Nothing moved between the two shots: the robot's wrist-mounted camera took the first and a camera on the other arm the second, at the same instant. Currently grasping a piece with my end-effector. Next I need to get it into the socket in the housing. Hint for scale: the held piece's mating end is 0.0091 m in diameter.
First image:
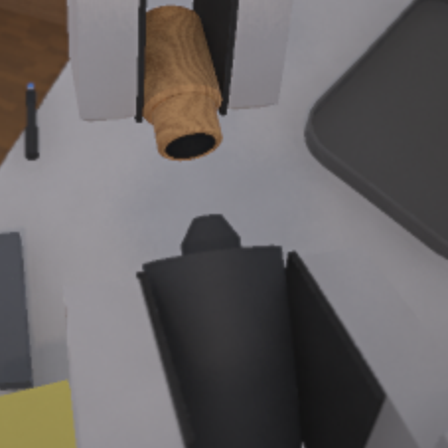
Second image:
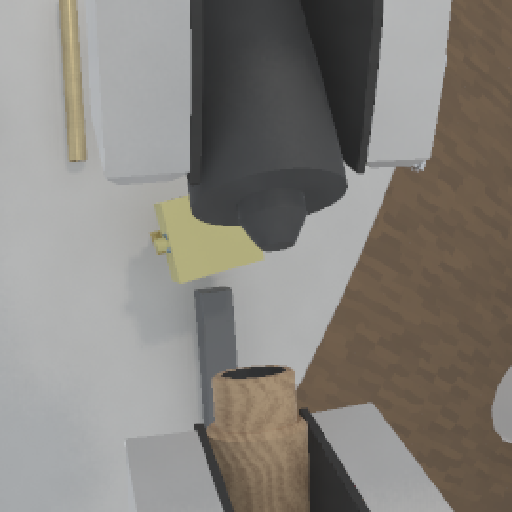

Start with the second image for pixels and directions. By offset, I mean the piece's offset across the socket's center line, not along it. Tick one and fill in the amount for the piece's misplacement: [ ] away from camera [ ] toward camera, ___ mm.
Toward camera, 8.0 mm

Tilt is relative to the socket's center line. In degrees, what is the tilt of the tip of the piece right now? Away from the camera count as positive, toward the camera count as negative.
-12°

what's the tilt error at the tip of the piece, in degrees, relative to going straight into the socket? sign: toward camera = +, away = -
+12°
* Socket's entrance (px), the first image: (190, 146)
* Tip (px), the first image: (207, 217)
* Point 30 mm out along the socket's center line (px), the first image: (222, 310)
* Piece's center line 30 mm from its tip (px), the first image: (226, 412)
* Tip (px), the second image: (277, 246)
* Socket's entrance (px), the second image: (253, 372)
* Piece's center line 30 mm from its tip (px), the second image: (240, 51)
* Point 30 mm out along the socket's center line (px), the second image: (233, 164)
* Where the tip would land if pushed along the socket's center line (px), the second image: (288, 379)
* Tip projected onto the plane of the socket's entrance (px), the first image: (187, 120)
